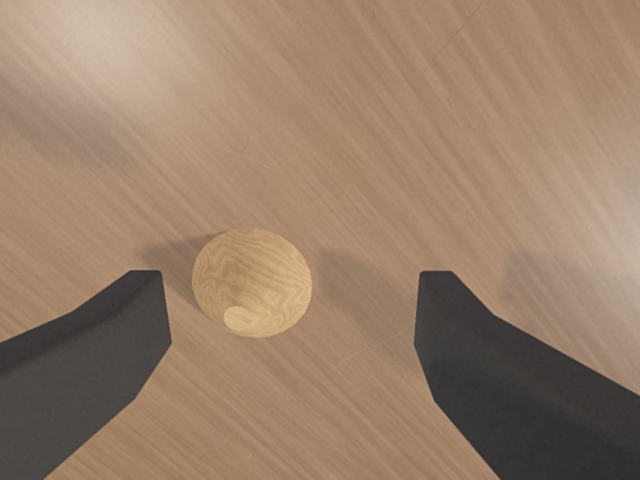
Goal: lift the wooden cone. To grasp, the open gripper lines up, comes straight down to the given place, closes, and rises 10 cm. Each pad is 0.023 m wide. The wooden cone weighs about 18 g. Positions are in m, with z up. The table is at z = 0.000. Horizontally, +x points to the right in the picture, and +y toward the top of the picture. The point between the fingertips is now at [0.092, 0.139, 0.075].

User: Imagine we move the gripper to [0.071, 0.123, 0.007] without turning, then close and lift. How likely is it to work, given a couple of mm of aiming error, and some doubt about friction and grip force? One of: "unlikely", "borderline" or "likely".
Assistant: borderline

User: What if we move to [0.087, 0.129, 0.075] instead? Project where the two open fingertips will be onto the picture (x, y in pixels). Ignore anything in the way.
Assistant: [154, 340] and [396, 341]

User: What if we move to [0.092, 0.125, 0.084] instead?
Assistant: [160, 375] and [419, 377]
